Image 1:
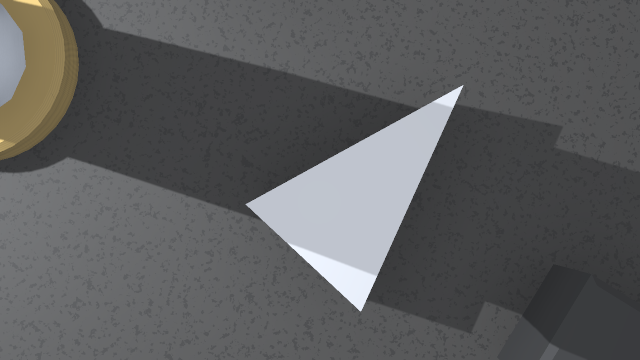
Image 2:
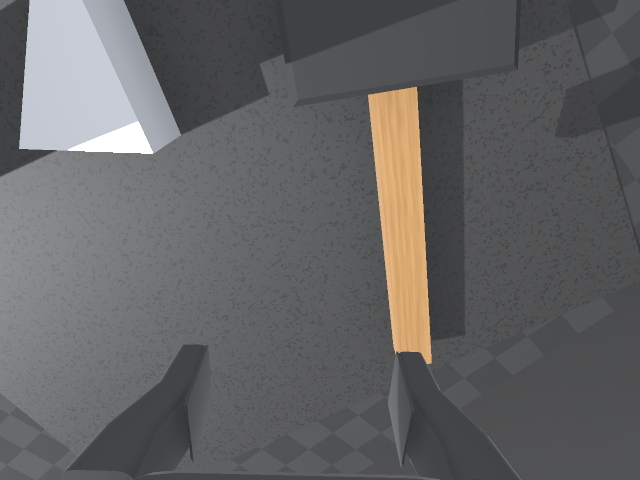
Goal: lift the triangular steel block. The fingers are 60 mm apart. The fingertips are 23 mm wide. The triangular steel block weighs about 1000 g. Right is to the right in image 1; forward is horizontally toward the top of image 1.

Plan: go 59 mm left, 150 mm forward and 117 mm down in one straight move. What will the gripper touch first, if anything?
The triangular steel block
